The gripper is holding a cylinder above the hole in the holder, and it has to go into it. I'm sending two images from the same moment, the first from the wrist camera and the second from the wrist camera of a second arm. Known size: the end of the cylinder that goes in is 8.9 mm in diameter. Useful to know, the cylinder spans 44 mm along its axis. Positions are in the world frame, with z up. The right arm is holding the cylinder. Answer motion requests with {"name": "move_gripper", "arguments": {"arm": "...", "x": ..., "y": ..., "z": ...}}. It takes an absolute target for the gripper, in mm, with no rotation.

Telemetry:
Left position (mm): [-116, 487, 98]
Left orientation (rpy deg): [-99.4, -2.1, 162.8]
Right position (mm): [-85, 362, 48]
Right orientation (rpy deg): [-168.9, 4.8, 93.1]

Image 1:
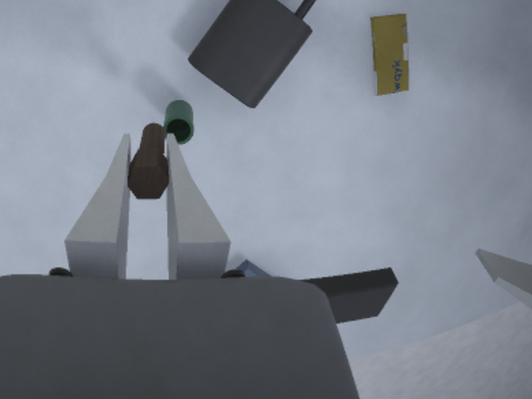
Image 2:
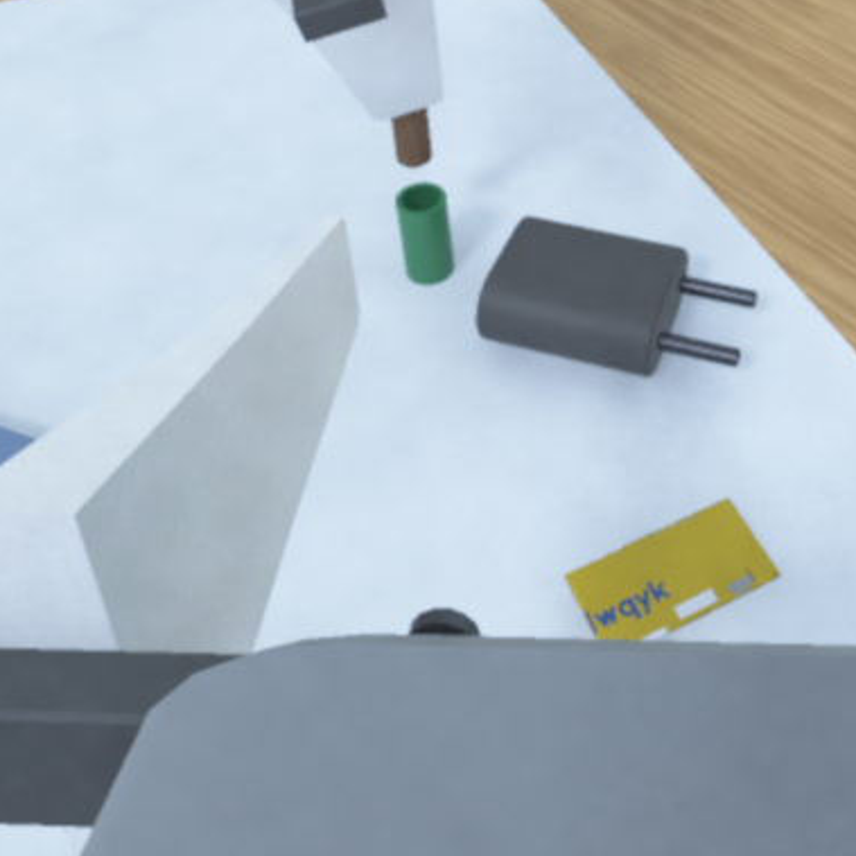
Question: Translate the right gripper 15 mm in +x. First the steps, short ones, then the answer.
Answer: Now at [-85, 362, 48]
Move by [15, 0, 0]
x: -85 + 15 = -70
y: 362 + 0 = 362
z: 48 + 0 = 48
Final answer: {"name": "move_gripper", "arguments": {"arm": "right", "x": -70, "y": 362, "z": 48}}
